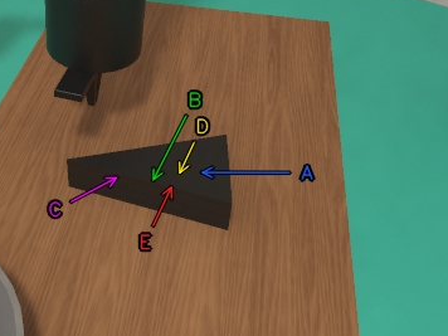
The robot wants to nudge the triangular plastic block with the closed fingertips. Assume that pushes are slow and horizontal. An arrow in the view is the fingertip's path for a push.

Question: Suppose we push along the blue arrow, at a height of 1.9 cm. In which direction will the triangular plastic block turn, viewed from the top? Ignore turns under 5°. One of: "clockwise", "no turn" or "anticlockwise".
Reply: no turn
